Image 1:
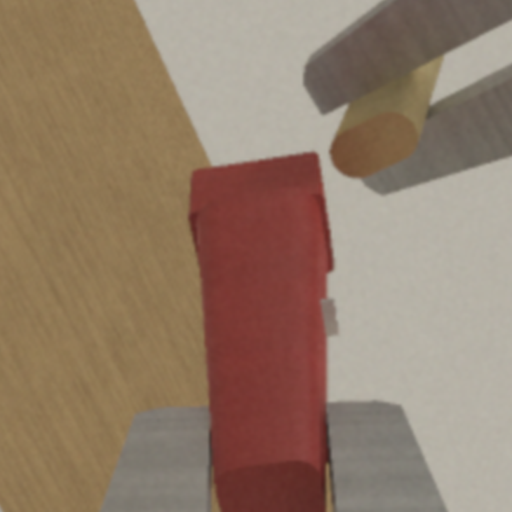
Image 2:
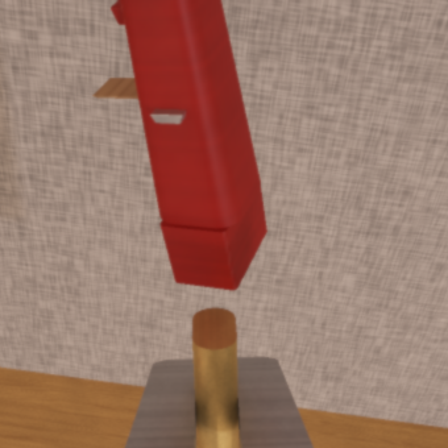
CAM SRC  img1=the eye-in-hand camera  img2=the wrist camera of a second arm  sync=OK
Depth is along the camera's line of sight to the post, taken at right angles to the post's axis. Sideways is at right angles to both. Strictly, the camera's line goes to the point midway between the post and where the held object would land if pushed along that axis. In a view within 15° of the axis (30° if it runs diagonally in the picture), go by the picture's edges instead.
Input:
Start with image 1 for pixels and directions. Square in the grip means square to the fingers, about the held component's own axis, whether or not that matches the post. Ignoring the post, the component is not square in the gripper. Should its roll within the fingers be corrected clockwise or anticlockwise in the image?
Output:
Clockwise
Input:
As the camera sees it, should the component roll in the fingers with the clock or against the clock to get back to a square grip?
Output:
with the clock
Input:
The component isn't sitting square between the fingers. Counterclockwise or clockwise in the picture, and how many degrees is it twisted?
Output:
Counterclockwise, 7.7°
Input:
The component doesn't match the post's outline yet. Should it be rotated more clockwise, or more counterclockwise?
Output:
It should be rotated more counterclockwise.
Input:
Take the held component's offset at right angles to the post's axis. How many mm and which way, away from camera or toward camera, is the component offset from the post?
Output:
11.6 mm away from the camera.
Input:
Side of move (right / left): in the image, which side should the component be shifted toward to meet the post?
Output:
Right
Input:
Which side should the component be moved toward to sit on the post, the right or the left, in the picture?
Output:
right
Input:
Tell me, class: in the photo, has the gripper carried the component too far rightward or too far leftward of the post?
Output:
It has carried it too far leftward.
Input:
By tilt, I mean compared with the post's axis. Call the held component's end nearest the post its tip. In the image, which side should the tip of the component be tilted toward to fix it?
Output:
Right
